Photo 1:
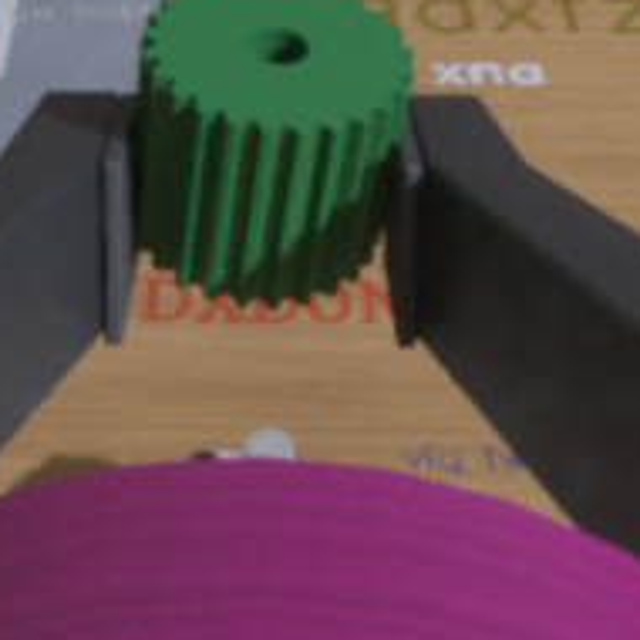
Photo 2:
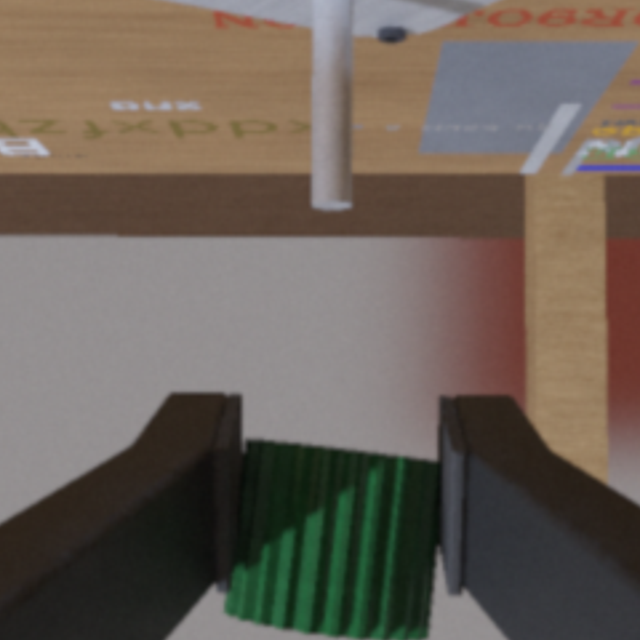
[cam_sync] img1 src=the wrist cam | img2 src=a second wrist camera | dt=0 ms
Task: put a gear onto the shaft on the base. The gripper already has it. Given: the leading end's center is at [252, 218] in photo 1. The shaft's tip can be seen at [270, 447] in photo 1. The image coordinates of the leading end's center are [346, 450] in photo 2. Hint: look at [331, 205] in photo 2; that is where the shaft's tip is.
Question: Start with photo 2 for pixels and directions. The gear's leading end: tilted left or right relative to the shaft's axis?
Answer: right

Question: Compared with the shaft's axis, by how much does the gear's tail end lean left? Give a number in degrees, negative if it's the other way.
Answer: 6.3

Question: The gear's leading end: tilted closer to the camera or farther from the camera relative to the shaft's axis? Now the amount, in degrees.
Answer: farther, 1.1°

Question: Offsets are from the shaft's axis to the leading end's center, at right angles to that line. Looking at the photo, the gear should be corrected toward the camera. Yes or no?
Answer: Yes

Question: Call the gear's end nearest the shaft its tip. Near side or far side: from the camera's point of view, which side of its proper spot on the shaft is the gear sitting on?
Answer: Far side

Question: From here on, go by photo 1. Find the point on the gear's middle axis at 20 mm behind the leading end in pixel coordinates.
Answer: [275, 68]

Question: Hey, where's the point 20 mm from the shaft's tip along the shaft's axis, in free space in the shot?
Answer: [271, 321]

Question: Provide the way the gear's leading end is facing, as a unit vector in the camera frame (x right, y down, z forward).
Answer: [-0.10, 0.82, 0.57]

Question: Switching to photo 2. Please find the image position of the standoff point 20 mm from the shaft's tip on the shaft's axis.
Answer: [330, 355]

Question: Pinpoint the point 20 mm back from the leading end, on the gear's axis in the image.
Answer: [328, 602]

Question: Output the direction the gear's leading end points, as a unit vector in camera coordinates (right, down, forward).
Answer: [0.12, -0.99, 0.11]

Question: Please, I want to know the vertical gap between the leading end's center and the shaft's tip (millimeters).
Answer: 32.4 mm

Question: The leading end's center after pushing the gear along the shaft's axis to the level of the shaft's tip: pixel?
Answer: [348, 209]

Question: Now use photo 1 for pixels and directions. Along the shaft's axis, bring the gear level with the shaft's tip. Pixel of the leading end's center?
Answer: [251, 429]
